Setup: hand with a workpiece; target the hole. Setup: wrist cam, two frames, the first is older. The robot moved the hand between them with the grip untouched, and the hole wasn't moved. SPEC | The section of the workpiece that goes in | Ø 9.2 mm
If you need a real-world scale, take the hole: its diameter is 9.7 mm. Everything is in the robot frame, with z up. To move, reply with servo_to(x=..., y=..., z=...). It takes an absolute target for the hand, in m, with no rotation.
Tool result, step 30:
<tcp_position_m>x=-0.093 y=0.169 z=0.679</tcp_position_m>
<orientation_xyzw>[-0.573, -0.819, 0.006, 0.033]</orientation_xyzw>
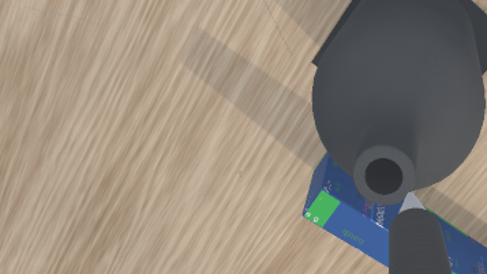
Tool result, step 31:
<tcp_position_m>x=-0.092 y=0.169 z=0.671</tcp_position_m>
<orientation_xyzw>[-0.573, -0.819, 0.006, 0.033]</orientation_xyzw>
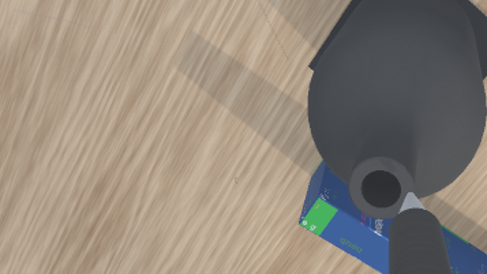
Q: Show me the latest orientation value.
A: [-0.573, -0.819, 0.006, 0.033]
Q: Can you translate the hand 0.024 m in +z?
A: servo_to(x=-0.092, y=0.169, z=0.695)
